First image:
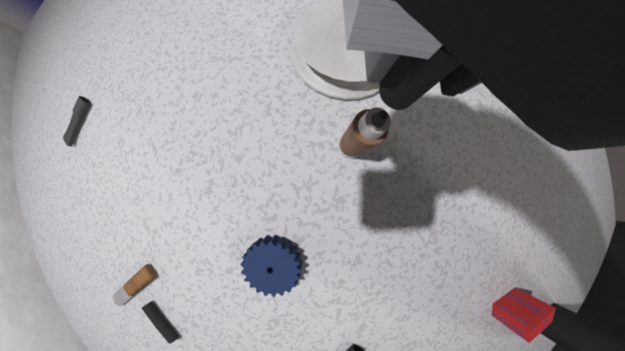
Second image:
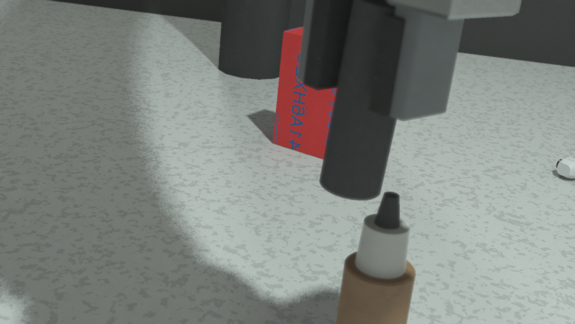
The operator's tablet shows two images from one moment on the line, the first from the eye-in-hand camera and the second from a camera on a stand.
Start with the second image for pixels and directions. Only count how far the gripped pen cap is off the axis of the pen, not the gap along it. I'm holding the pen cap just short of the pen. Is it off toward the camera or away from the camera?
It's off toward the camera.
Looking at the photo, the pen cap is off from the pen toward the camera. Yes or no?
Yes
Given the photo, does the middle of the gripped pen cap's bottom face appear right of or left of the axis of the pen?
left
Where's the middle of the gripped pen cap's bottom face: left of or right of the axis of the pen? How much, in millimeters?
left, 12.1 mm
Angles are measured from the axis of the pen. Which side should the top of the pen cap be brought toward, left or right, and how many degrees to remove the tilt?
Left, 3°
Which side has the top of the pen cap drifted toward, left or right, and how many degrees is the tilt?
Right, 3°
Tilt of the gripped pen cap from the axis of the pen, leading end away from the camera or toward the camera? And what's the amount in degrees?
away, 1°
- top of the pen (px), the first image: (383, 115)
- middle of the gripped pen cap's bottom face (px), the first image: (396, 92)
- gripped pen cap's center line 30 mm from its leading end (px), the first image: (420, 64)
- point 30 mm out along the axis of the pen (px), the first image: (409, 91)
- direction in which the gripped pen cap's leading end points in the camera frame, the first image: [0.05, 0.00, 1.00]
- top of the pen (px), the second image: (391, 194)
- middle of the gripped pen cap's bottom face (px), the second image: (349, 186)
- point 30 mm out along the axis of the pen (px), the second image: (407, 94)
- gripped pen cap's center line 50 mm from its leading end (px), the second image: (385, 13)
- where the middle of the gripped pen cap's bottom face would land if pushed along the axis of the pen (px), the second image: (348, 194)
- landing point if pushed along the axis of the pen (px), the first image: (395, 94)
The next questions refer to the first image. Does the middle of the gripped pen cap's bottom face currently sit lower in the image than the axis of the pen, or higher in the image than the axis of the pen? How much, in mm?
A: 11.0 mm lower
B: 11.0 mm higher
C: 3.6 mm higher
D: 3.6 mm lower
B
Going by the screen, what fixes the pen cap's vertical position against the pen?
Bring it lower
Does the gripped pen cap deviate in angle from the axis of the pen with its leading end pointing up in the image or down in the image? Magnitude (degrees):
up, 2°
